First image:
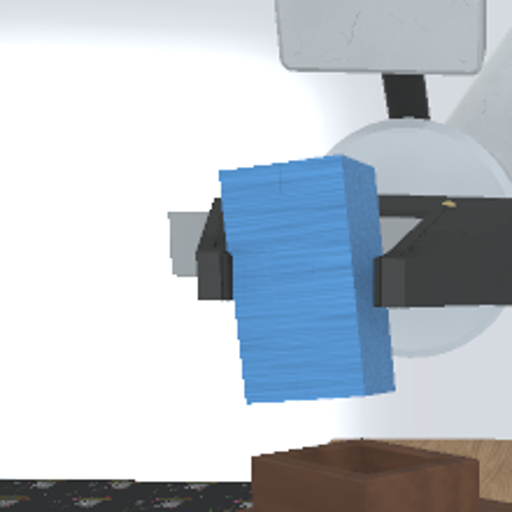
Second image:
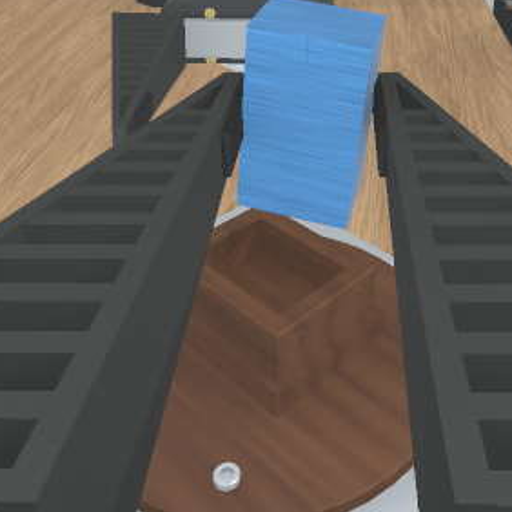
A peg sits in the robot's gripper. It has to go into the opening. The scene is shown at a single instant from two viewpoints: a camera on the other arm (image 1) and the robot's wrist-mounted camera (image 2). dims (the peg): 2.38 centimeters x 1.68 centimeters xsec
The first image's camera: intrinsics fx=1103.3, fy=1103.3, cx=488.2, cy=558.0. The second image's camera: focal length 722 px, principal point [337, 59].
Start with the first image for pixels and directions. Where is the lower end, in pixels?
[322, 397]
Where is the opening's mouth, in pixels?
[363, 457]
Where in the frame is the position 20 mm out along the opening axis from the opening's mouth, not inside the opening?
[359, 355]
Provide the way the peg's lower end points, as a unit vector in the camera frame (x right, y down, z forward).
[0.08, 0.98, 0.18]
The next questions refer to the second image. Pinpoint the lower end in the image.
[301, 193]
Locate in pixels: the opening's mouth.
[269, 259]
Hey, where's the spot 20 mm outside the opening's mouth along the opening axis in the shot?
[268, 179]
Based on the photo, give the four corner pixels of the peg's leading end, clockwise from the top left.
[261, 161], [361, 183], [346, 229], [236, 204]
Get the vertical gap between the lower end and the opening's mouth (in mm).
13 mm
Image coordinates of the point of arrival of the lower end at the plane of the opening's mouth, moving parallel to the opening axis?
[300, 241]
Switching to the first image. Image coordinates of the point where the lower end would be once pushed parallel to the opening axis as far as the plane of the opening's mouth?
[325, 463]
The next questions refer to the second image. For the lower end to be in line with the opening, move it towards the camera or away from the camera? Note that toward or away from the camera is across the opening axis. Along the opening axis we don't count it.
Towards
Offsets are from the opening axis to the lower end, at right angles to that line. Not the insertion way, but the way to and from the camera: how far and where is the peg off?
6 mm too far from the camera
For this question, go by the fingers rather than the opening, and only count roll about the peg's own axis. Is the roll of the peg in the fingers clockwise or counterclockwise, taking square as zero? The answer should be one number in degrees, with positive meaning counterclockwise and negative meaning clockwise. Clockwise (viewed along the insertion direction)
-12
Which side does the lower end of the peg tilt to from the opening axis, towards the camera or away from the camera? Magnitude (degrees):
Away, 5°
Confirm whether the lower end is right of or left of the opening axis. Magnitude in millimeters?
Right, 7 mm
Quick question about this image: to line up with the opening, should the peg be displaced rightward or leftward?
It should be displaced leftward.
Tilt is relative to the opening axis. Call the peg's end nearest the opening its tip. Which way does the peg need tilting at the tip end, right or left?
Right
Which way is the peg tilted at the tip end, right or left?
Left
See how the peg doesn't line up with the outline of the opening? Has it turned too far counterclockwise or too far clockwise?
counterclockwise
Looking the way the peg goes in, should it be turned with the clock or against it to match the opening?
With it
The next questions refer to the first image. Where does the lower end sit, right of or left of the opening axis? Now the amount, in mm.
Left, 7 mm
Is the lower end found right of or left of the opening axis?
Left
